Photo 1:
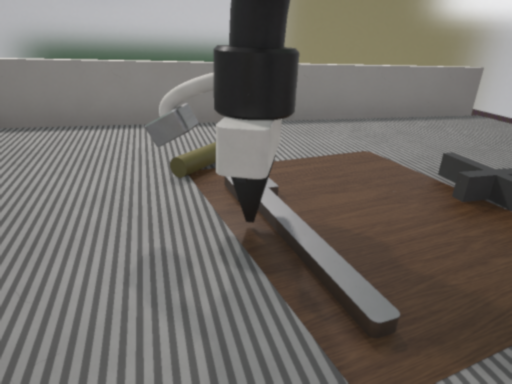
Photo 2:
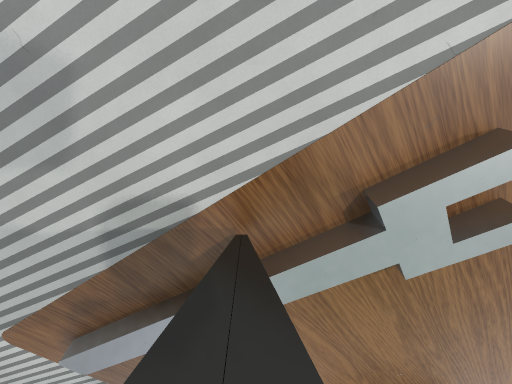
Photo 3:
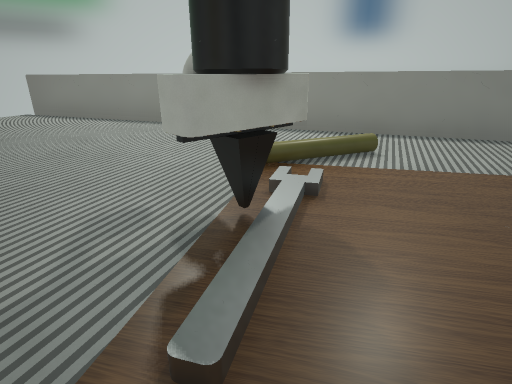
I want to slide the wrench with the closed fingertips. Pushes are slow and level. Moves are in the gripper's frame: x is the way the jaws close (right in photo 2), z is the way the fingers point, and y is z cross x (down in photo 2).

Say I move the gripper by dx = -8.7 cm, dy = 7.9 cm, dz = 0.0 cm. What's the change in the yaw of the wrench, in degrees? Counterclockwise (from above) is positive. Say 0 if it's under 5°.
0

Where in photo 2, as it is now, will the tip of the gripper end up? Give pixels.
(112, 332)

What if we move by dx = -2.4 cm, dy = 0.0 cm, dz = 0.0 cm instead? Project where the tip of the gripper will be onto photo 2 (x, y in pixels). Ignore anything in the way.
(190, 240)

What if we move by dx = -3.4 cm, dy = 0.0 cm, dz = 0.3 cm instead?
(171, 235)

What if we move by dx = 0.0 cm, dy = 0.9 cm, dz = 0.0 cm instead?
(242, 253)

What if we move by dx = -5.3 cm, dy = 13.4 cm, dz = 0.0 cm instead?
(180, 370)
